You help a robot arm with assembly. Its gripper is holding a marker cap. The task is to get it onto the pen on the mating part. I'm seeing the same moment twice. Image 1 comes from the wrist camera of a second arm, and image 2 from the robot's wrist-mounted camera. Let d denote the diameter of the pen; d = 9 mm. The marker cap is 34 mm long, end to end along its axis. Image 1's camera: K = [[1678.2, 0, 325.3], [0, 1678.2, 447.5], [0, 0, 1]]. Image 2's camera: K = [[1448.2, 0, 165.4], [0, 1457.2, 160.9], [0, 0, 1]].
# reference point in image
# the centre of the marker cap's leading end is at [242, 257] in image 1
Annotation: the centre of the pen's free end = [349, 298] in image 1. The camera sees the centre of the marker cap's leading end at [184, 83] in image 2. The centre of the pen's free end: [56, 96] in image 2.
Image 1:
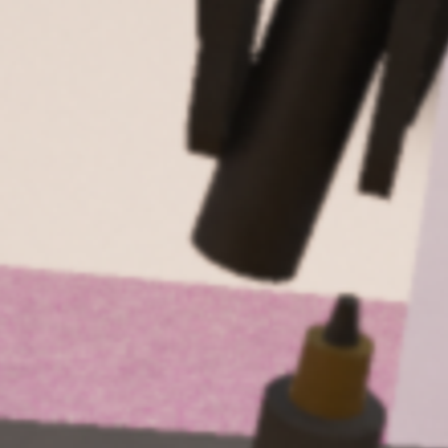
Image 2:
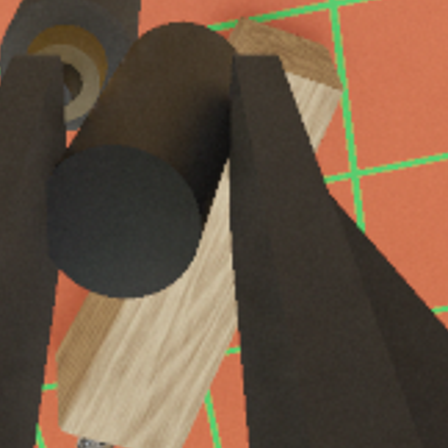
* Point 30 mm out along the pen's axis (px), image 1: [408, 42]
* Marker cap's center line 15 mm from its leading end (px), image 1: [288, 134]
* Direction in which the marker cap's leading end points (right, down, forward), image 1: [-0.36, 0.83, 0.42]
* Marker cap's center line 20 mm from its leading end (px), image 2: [149, 157]
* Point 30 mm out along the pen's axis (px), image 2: [29, 188]
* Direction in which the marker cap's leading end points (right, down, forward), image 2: [0.16, -0.36, 0.92]
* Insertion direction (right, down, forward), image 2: [0.00, -0.29, 0.96]
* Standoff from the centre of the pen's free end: 0.003 m
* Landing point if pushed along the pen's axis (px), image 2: [183, 77]
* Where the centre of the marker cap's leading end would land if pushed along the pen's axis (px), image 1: [238, 278]

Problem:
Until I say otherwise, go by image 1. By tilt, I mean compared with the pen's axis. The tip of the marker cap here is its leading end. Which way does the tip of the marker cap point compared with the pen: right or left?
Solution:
Left

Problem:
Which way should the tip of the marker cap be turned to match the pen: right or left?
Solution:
Right

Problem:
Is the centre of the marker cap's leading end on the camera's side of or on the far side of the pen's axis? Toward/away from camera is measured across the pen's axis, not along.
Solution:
Camera's side

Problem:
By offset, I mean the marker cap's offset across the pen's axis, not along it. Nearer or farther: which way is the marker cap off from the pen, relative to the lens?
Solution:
Nearer

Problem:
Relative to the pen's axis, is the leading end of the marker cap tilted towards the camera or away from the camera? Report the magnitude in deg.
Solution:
4 deg towards

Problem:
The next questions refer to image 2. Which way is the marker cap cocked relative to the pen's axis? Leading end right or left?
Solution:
Right

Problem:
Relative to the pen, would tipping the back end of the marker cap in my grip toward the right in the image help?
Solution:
Yes

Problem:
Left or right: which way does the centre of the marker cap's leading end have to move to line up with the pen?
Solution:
Left
